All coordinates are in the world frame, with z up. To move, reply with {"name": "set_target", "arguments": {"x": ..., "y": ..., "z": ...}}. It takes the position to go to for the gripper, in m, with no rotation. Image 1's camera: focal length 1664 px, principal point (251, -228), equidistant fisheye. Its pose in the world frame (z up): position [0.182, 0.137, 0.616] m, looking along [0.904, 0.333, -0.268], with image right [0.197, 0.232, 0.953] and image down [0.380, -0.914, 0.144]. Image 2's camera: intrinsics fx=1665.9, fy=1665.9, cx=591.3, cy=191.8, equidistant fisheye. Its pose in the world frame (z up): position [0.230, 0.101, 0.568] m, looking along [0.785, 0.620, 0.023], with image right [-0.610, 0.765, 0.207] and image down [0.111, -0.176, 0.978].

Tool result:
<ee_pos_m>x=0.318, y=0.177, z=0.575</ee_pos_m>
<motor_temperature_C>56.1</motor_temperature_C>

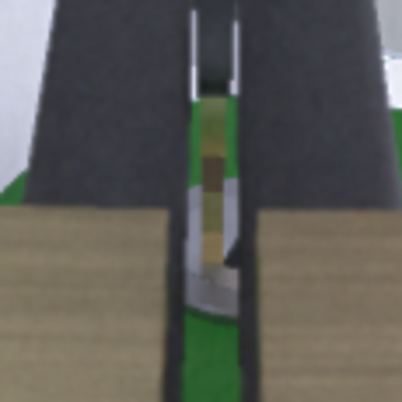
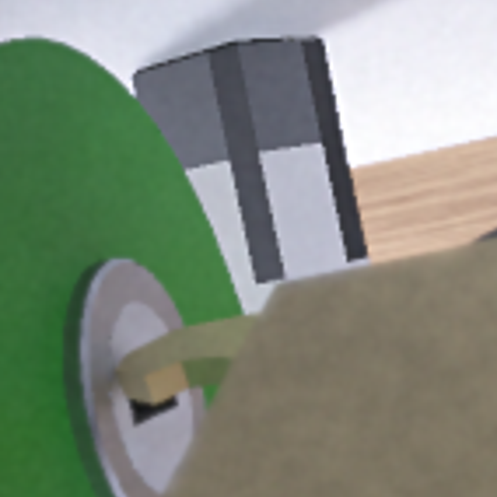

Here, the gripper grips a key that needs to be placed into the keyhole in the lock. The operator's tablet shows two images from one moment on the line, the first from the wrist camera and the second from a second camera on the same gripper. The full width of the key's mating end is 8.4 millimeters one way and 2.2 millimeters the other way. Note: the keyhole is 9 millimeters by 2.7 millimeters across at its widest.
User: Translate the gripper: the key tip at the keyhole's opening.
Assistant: {"name": "set_target", "arguments": {"x": 0.321, "y": 0.180, "z": 0.577}}
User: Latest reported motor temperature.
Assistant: 56.1 C
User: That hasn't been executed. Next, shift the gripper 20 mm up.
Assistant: {"name": "set_target", "arguments": {"x": 0.318, "y": 0.177, "z": 0.595}}
